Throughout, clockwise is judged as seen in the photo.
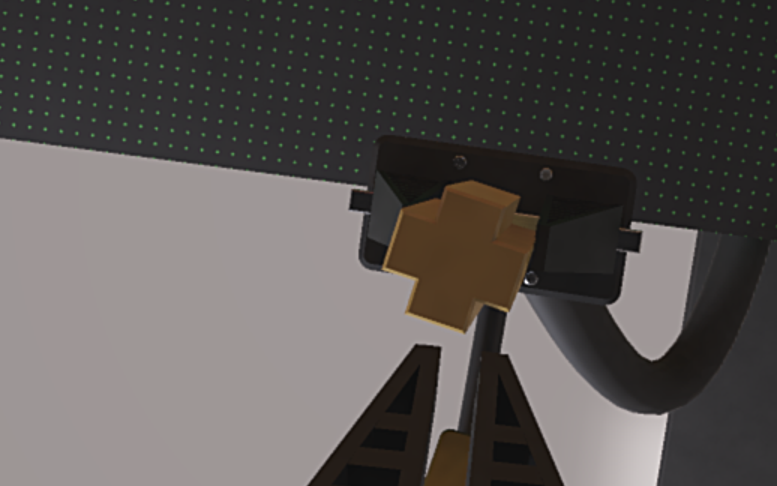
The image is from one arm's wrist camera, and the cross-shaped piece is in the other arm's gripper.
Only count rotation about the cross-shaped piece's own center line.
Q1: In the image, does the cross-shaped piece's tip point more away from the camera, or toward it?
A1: toward
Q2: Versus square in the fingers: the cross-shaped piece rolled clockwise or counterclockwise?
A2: clockwise
